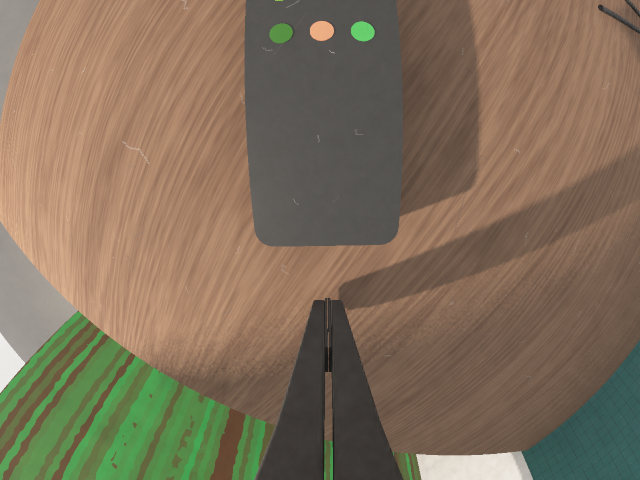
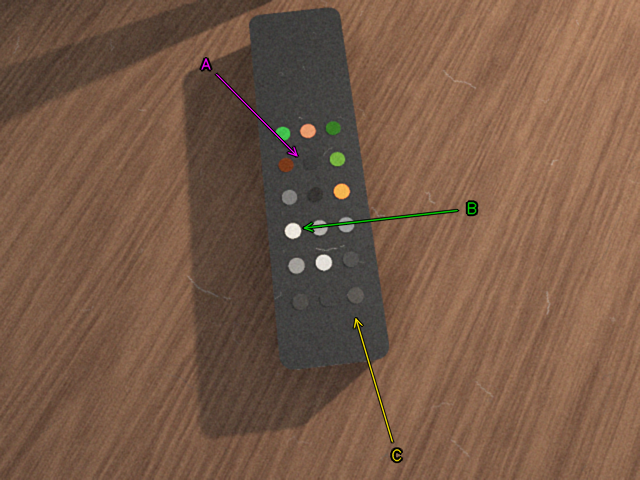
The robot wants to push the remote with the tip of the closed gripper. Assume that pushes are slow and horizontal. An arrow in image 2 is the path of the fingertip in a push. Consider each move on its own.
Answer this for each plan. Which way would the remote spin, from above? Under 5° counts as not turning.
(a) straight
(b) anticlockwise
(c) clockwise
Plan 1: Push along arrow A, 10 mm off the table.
c
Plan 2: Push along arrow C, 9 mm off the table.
a
